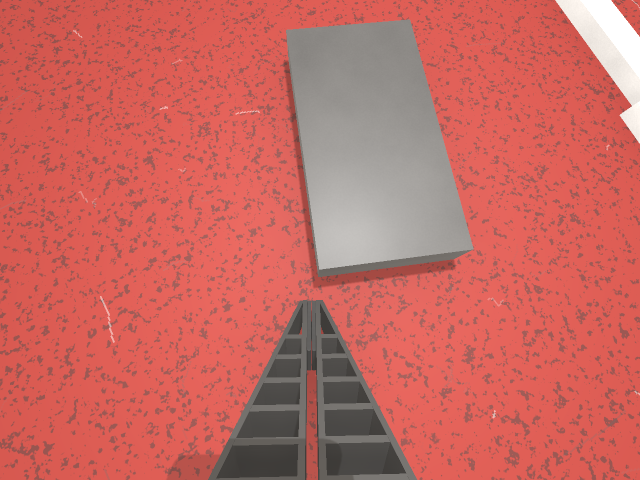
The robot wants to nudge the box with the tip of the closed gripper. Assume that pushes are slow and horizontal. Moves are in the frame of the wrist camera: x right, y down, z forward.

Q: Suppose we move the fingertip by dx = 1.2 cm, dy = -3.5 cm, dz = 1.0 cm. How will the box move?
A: It slides along with almost no turn.

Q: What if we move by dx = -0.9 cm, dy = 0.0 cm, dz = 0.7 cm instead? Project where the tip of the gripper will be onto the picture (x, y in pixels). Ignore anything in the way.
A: (293, 307)

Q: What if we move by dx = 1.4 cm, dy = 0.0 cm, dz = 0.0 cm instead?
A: (340, 310)

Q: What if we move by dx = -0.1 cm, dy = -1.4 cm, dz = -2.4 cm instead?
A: (308, 287)

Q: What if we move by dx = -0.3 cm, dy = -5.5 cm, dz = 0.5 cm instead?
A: (306, 198)

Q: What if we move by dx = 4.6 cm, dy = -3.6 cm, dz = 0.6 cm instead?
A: (403, 235)
